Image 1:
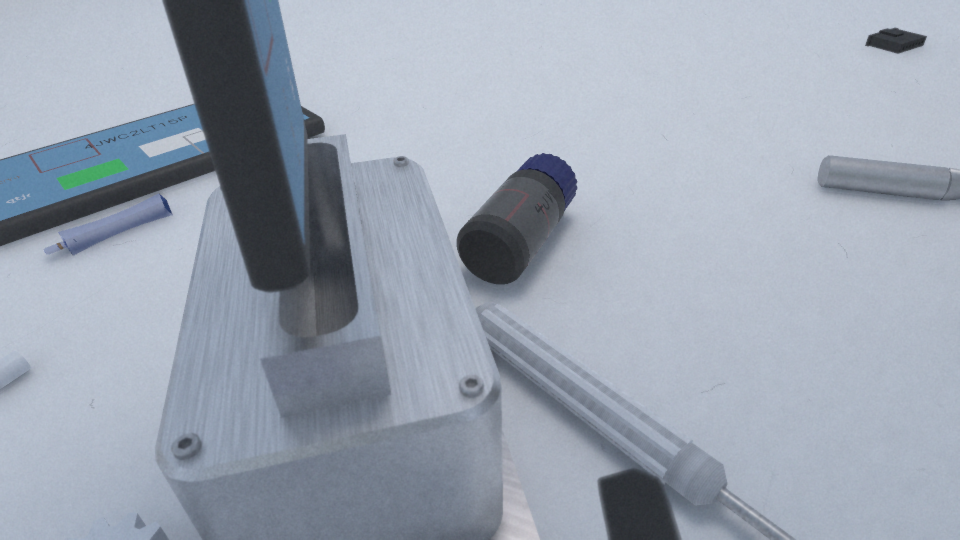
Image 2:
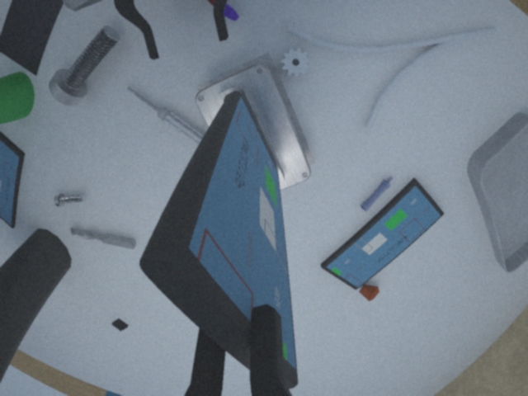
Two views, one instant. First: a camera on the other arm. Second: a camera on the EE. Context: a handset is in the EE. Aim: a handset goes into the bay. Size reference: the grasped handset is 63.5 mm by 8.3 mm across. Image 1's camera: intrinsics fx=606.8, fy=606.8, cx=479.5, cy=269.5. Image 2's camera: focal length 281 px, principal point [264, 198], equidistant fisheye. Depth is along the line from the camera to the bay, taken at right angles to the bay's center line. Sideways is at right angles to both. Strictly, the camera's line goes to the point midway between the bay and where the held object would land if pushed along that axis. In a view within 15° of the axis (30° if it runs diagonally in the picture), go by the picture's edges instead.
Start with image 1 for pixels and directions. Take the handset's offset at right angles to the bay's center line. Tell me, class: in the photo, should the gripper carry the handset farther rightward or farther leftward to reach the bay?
It should carry it farther rightward.

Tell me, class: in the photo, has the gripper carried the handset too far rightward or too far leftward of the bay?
It has carried it too far leftward.

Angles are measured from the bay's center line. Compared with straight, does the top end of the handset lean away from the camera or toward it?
away

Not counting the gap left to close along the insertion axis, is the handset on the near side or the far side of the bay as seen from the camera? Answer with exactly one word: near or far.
near

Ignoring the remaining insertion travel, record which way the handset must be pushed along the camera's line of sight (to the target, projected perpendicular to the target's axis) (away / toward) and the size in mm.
Away, 2.3 mm
